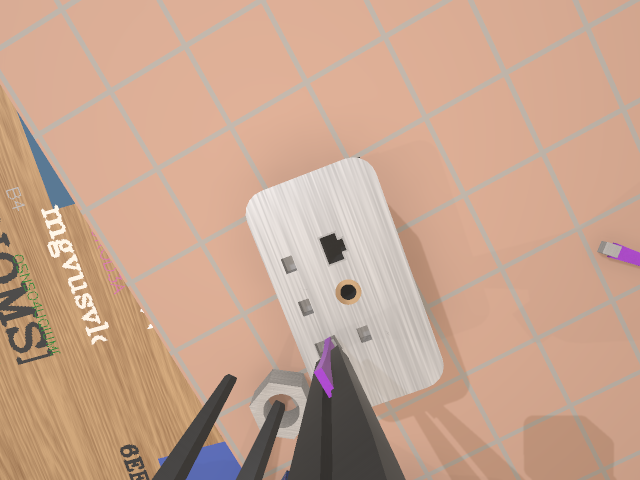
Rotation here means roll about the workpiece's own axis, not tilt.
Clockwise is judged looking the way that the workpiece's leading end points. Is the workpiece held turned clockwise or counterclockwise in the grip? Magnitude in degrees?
clockwise, 8°

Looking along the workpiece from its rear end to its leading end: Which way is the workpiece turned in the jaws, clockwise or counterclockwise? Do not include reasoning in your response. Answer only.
clockwise
